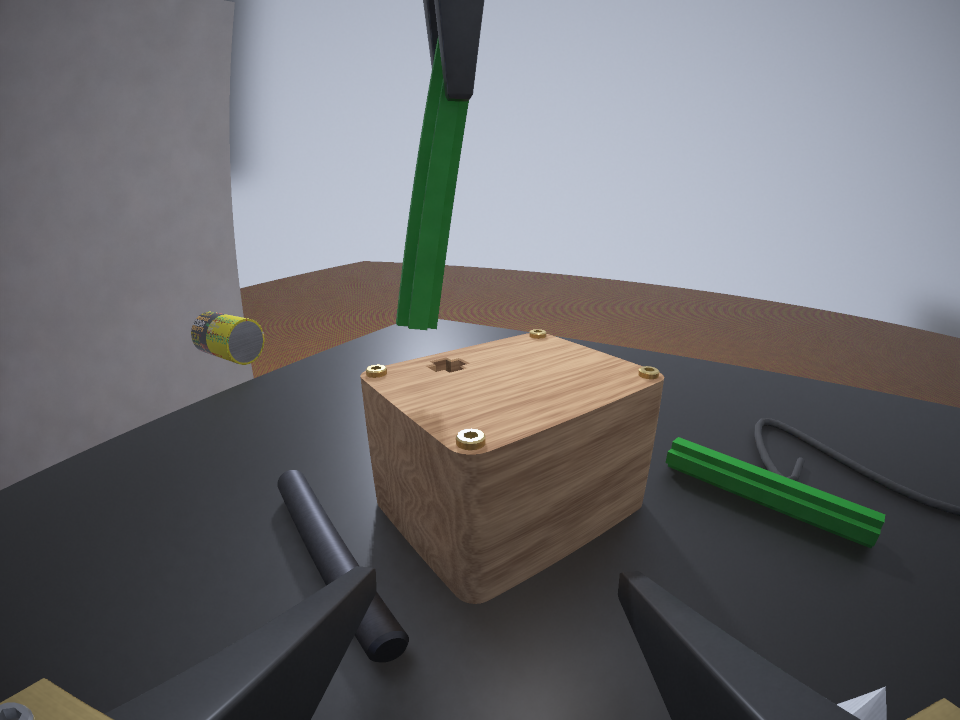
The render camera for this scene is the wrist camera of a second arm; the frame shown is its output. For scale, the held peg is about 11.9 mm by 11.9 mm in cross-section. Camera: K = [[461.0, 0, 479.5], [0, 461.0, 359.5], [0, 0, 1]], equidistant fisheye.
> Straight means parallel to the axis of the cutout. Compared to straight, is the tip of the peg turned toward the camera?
Yes
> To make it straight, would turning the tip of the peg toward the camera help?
No
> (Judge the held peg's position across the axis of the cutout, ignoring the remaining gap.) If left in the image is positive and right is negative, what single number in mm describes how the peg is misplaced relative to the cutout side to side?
+9.5 mm
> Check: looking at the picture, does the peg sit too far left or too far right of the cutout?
Too far left
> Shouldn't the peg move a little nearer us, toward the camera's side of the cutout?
No
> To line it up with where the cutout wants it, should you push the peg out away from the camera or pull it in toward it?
Push out
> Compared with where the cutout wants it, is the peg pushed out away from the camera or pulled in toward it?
Pulled in
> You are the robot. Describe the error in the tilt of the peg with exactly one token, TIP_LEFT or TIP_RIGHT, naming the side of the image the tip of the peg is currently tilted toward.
TIP_LEFT
